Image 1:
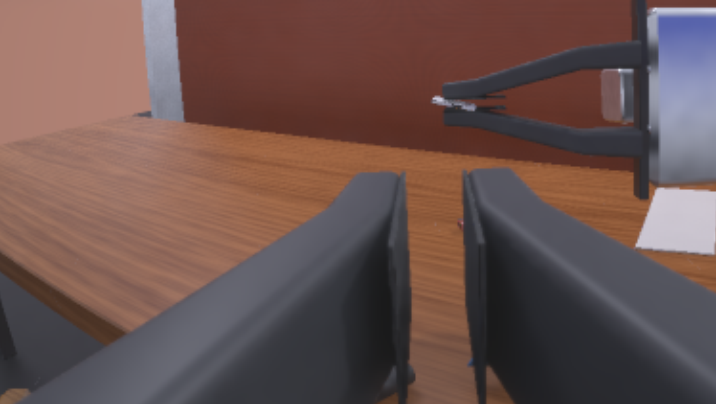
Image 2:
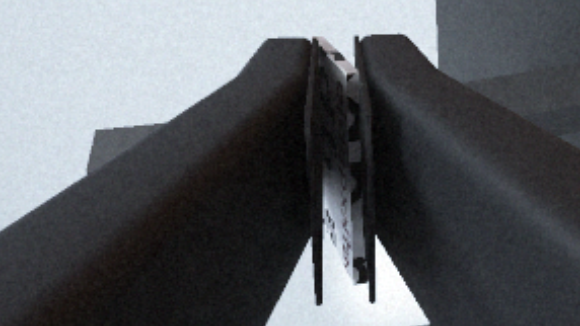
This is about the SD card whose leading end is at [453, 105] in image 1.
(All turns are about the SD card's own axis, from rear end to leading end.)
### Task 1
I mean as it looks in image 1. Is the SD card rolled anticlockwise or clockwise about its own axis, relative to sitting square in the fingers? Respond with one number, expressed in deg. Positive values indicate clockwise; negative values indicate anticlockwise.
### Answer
13
